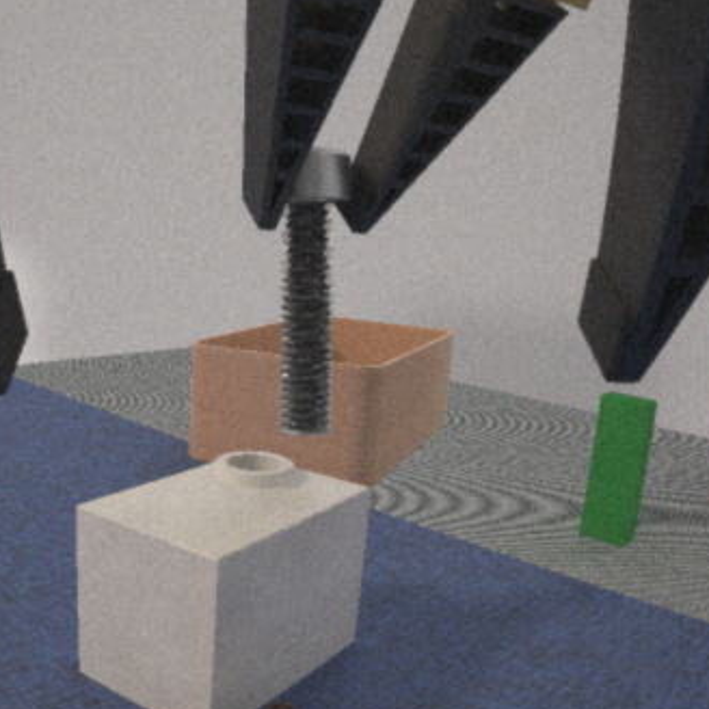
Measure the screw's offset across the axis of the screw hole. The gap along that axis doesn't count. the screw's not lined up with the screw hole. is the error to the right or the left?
to the right
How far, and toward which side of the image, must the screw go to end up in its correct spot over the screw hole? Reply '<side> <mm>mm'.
left 18mm
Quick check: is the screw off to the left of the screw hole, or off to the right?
It's off to the right.
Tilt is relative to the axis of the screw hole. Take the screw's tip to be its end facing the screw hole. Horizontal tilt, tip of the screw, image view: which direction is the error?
Right
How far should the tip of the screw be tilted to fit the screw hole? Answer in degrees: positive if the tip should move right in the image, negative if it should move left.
-3°
